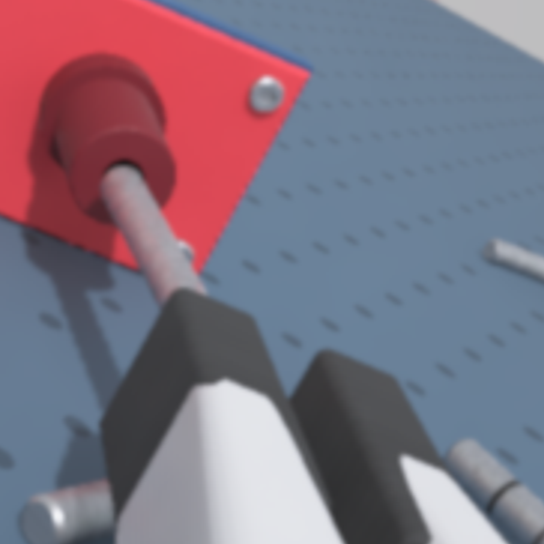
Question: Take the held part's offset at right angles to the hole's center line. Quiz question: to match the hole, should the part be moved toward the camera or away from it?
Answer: Away from it
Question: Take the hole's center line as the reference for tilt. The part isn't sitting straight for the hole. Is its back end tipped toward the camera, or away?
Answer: Away
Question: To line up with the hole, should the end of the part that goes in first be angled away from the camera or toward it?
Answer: away
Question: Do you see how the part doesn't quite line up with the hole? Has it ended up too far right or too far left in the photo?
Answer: It's ended up too far left.
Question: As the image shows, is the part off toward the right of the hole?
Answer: No
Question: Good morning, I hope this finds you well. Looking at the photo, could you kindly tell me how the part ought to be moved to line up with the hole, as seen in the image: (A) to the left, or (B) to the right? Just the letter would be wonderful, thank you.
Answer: B
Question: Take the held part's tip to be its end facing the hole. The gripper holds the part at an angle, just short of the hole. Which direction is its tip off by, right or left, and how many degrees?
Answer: Left, 5 degrees
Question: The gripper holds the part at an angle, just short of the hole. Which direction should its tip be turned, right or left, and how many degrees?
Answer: Right, 5 degrees
